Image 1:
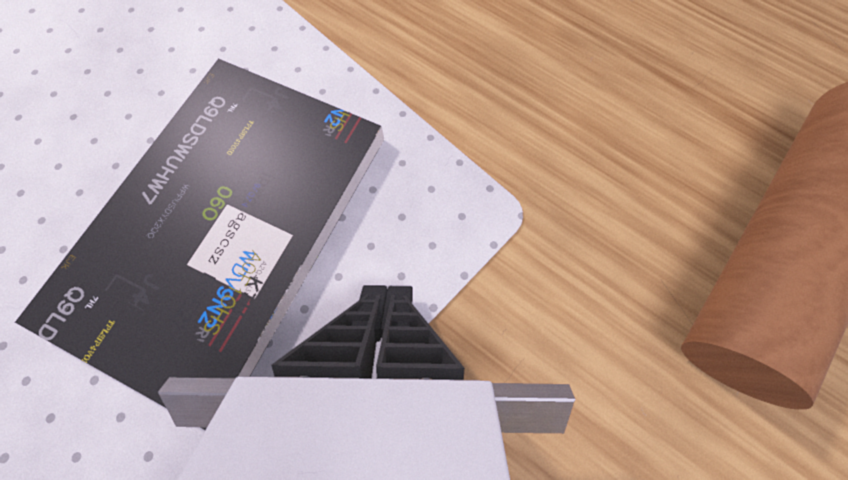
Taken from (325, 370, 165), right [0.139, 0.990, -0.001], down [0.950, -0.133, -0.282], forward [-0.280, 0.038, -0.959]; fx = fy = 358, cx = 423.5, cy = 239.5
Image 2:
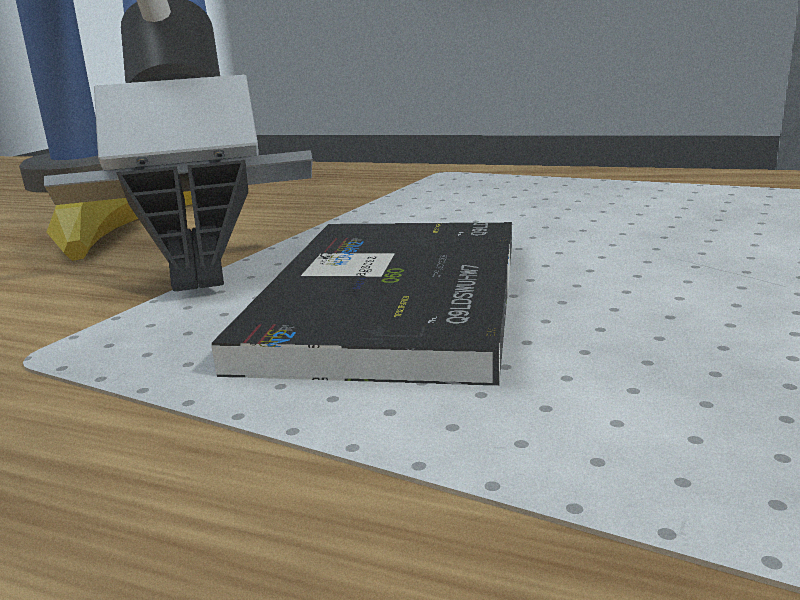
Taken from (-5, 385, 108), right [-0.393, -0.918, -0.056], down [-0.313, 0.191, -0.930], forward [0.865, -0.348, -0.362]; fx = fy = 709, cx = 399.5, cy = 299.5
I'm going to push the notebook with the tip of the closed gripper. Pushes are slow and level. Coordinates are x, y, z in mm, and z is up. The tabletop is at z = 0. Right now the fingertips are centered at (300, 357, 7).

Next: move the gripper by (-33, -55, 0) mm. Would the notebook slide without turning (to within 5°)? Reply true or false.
true
